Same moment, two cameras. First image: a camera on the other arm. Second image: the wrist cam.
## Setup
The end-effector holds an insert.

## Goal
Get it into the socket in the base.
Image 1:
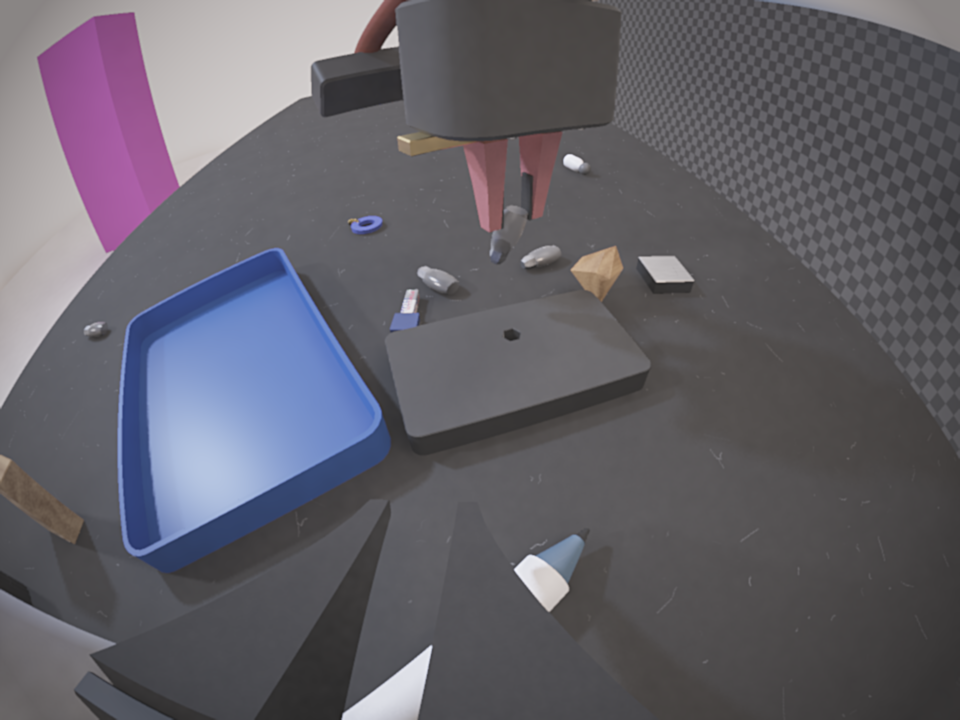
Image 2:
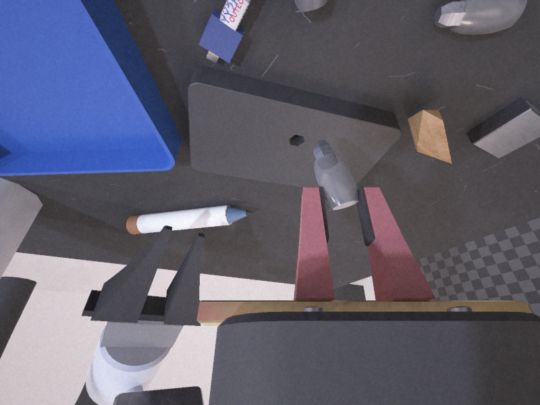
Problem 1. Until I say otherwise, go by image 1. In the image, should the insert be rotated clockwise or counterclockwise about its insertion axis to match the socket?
clockwise
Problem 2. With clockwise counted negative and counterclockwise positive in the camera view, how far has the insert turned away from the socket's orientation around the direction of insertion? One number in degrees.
+14.9°
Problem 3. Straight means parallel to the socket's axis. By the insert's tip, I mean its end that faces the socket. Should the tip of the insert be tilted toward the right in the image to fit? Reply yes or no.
yes
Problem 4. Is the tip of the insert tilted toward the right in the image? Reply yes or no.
no
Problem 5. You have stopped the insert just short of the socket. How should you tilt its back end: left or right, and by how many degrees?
Left, 20.1°
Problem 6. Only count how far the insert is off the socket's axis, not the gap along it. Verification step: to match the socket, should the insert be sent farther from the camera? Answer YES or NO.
NO
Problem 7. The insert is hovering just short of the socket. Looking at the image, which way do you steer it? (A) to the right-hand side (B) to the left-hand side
A
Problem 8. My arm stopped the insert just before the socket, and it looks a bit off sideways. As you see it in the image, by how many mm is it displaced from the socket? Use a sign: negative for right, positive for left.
+8.3 mm
